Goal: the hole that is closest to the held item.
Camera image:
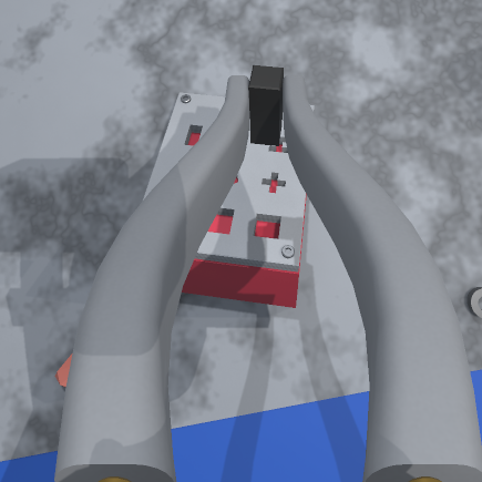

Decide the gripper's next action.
It's lined up and straight, so push it straight in.
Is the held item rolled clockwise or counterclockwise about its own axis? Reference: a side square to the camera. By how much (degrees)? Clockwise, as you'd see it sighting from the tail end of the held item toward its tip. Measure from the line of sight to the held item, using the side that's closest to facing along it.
Clockwise, 8°
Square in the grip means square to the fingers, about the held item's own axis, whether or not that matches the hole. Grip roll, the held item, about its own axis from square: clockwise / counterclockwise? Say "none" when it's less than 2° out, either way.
Clockwise
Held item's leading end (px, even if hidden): (266, 134)
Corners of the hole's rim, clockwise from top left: (256, 213), (281, 216), (278, 239), (253, 236)
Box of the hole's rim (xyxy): [253, 213, 281, 239]
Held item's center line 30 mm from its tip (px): (266, 77)
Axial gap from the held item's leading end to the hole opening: 6.93 cm
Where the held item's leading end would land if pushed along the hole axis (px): (267, 226)
